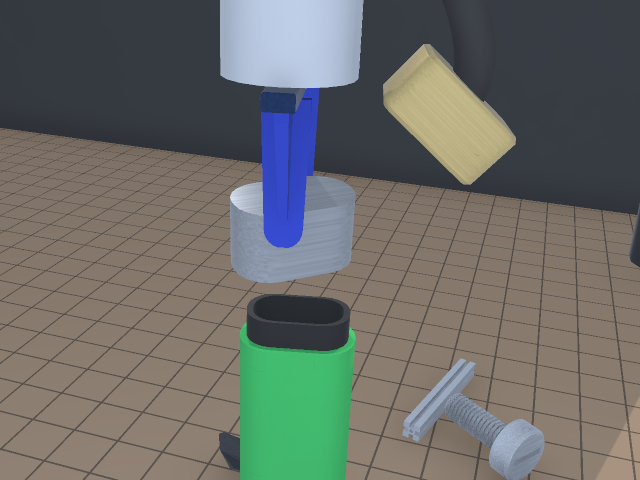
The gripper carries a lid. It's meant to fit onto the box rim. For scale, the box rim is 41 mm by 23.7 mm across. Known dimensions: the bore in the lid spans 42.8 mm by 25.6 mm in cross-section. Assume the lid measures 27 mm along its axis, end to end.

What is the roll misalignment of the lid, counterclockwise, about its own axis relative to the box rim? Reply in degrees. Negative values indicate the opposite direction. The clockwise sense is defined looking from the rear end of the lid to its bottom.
+28

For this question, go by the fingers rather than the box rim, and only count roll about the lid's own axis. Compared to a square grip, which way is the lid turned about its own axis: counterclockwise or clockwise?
counterclockwise

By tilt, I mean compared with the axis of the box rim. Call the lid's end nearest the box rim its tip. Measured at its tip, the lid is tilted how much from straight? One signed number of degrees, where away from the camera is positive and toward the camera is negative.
+4°

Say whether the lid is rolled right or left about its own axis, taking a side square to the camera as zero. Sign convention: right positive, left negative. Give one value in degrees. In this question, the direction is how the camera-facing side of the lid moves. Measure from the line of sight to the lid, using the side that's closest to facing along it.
+23

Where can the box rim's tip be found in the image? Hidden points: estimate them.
(298, 309)

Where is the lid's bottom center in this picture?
(291, 259)

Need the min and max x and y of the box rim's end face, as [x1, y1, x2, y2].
[246, 293, 350, 326]

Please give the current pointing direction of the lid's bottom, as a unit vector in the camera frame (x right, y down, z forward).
[-0.04, 0.89, 0.46]

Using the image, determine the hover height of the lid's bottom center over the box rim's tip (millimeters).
21.6

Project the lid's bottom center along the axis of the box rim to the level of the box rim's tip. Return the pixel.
(290, 308)
